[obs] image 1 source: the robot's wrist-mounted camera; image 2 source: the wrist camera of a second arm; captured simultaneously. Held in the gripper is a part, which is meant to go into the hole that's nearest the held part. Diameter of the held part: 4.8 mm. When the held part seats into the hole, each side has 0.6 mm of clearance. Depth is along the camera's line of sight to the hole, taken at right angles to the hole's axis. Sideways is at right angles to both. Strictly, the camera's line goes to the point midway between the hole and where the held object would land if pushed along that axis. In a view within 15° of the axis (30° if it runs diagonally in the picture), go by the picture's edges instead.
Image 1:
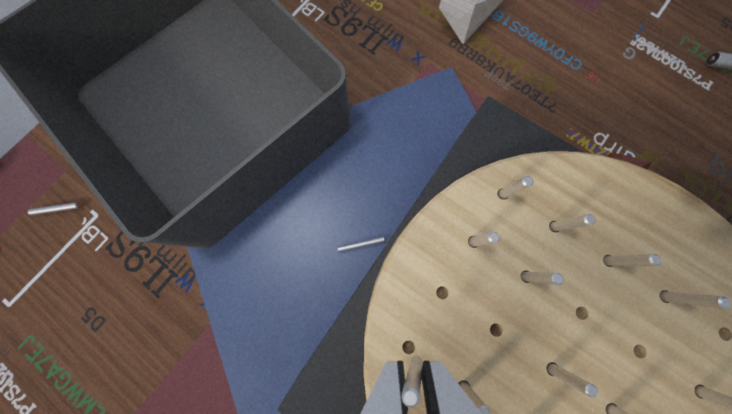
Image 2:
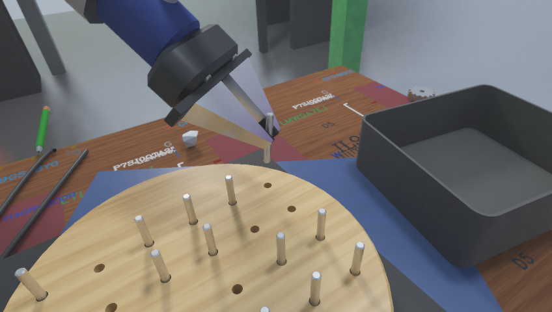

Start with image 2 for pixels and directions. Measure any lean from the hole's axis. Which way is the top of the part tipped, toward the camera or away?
away

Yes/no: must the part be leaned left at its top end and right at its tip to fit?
yes
